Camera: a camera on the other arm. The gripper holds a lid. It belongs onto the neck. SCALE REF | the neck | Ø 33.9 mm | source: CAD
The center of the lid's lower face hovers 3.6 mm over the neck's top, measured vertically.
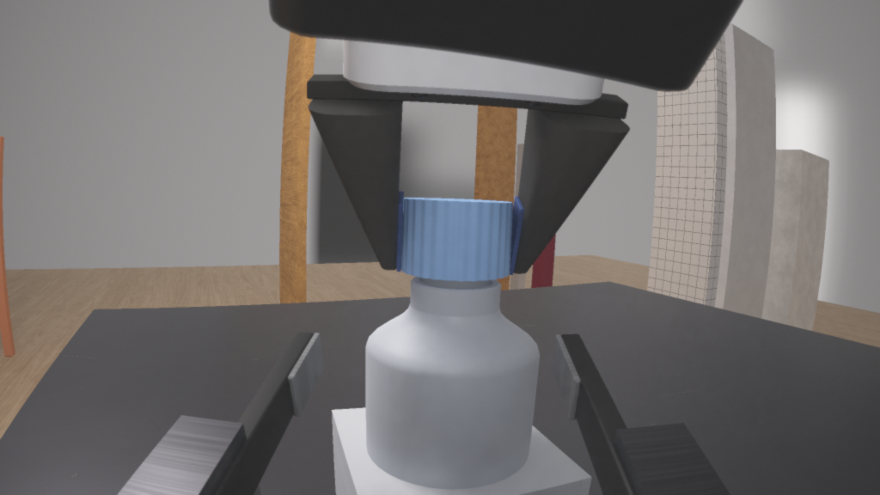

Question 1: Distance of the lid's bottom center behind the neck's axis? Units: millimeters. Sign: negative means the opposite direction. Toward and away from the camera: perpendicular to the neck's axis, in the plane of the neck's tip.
0
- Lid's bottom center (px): (455, 271)
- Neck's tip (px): (455, 280)
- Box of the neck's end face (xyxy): [413, 273, 499, 289]
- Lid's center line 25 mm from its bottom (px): (457, 204)
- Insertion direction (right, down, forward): [-0.04, 0.99, 0.11]
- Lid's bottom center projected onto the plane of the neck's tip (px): (454, 280)
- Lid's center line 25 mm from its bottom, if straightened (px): (458, 204)
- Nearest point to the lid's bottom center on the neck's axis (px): (456, 271)
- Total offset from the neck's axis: 0 mm
